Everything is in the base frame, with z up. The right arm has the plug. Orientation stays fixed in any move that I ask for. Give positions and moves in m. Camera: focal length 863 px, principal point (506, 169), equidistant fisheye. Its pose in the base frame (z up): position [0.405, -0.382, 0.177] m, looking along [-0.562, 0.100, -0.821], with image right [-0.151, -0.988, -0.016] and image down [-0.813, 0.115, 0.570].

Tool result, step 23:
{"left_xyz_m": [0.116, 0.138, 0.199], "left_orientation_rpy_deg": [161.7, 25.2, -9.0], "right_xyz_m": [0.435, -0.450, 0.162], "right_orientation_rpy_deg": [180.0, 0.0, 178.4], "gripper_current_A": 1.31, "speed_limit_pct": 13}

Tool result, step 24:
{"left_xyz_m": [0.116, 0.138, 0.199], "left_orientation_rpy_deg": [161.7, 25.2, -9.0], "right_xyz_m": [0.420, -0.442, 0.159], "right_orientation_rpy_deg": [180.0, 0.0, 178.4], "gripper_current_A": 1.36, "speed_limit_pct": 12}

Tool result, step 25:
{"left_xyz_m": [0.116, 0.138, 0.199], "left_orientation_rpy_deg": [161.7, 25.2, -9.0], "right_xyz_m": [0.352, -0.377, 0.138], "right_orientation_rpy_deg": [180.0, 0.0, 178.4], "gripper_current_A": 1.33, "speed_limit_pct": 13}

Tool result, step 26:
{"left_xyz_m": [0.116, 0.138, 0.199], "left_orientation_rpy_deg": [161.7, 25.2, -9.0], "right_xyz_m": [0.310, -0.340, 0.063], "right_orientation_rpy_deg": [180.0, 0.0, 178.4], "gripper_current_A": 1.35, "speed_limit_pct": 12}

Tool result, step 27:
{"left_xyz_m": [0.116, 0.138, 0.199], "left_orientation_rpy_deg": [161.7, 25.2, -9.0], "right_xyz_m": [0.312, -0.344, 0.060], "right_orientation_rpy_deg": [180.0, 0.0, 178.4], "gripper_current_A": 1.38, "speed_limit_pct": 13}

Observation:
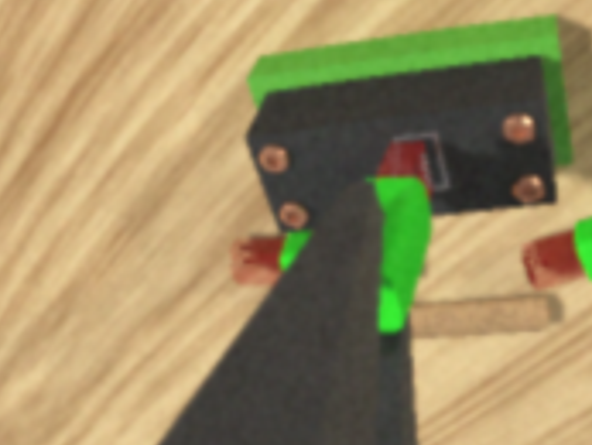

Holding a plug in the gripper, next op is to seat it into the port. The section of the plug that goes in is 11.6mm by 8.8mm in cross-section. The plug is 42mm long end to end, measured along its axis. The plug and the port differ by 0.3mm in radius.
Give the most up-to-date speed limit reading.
13%
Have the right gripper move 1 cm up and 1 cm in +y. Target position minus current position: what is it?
[0.000, 0.010, 0.010]
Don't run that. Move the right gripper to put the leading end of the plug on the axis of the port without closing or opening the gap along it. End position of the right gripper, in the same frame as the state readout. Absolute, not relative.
[0.311, -0.346, 0.060]
